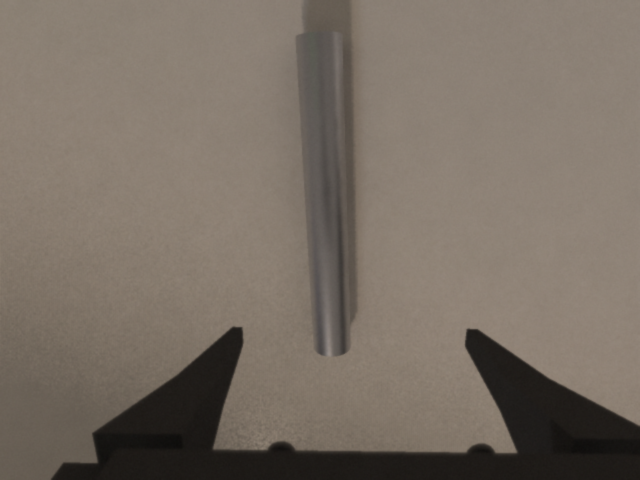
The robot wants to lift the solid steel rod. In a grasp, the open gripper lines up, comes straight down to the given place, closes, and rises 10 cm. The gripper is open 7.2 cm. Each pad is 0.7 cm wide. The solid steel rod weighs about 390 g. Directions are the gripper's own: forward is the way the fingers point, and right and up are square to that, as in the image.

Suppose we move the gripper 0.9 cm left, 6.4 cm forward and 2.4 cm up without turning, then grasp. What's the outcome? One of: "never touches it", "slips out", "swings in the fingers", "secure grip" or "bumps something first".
never touches it

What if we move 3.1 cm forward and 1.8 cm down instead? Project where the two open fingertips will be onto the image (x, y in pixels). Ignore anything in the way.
[259, 334] and [435, 336]

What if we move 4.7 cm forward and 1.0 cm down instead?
[264, 300] and [427, 301]
